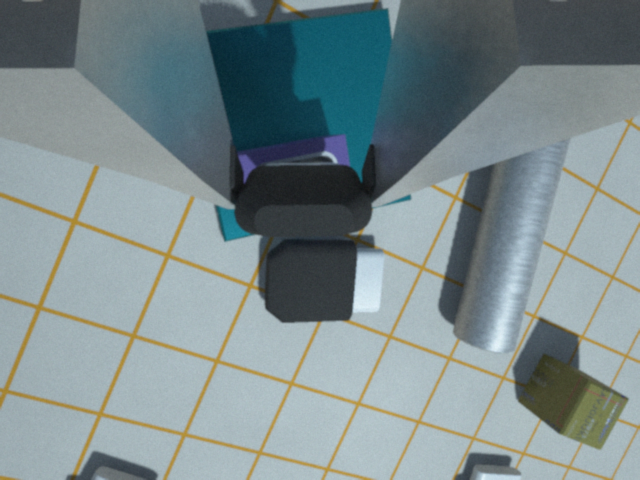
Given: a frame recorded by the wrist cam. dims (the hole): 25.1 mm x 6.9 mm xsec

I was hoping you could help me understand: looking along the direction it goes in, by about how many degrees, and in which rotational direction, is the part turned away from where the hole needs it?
8° clockwise

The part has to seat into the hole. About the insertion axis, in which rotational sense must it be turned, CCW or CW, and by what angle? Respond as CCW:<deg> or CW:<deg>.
CCW:8

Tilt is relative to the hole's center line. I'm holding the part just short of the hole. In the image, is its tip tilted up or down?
Up

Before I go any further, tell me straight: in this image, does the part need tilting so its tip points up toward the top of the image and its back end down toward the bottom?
No
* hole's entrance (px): [296, 171]
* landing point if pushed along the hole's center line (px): [296, 171]
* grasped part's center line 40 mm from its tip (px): [303, 216]
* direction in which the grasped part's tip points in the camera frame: [-0.04, -0.36, 0.93]

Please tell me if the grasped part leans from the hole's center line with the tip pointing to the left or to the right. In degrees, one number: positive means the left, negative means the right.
-13

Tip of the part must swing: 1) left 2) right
1
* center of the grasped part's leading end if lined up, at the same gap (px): [302, 173]
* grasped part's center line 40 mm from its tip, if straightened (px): [346, 186]
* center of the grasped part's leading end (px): [302, 173]
